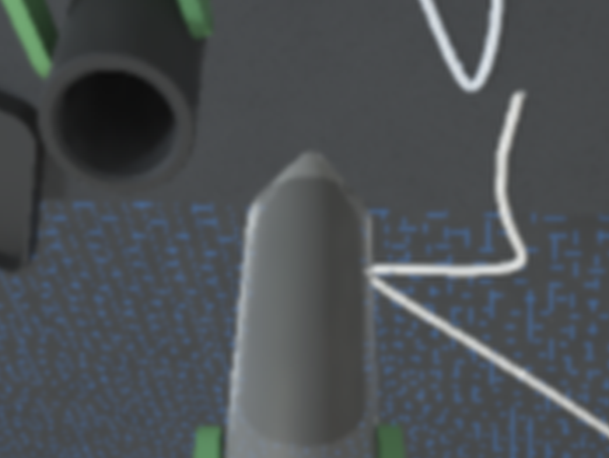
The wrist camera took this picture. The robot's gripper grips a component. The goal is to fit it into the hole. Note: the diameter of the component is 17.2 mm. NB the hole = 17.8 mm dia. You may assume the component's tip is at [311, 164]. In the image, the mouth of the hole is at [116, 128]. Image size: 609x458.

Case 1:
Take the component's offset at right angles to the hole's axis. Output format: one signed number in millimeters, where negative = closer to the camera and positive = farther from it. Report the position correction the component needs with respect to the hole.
-1
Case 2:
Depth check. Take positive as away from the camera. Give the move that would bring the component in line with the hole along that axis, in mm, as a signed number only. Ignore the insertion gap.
-1
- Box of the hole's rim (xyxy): [56, 72, 176, 179]
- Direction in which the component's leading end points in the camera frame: [0.05, -0.75, 0.65]
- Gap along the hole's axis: 2 mm
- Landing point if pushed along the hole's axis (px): [311, 156]
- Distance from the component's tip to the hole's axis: 29 mm
